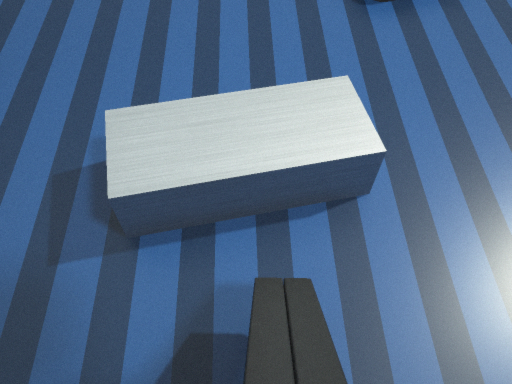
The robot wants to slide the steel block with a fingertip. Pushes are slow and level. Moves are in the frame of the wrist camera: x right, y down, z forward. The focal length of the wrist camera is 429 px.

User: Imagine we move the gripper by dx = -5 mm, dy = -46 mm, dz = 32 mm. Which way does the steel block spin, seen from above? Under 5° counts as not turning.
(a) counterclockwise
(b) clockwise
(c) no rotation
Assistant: a
